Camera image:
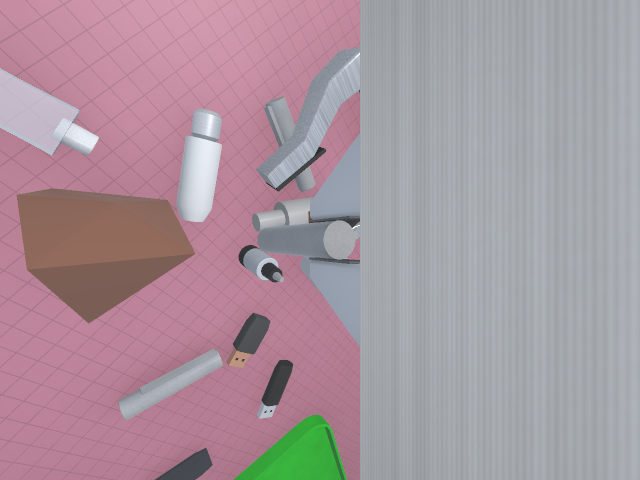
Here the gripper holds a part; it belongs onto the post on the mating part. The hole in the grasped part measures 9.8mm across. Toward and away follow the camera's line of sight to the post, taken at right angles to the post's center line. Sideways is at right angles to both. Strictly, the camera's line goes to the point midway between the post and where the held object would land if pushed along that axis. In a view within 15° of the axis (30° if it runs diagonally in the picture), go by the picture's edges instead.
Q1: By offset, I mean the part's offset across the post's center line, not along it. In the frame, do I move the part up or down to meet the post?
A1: down

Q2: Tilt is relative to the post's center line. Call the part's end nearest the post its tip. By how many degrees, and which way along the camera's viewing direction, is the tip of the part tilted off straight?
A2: 14° away from the camera

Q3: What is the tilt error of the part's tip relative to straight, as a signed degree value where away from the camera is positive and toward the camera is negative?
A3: +14°

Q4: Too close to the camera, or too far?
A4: Too close.

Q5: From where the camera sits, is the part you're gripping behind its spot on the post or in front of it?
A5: In front

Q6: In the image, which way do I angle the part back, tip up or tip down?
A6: Tip up

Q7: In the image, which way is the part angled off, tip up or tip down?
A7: Tip down
